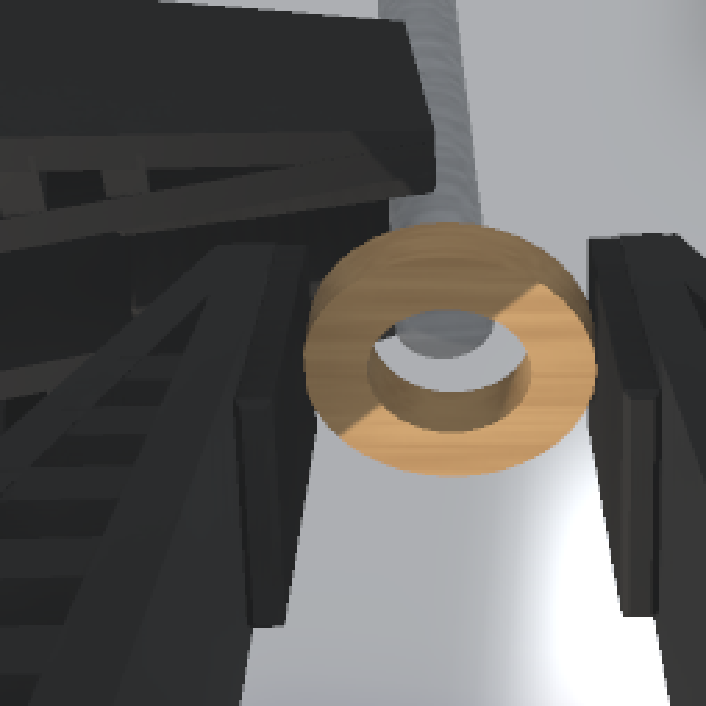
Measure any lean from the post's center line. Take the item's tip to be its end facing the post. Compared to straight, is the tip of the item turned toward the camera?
No

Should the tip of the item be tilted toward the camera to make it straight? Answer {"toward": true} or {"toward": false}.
{"toward": true}

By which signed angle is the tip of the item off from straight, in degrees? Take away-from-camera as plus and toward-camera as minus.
+4°

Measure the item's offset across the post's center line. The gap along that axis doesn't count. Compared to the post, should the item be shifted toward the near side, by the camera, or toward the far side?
Toward the far side, 4.9 mm.

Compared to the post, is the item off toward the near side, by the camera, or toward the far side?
Toward the near side, 4.9 mm.

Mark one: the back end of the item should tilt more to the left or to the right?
right
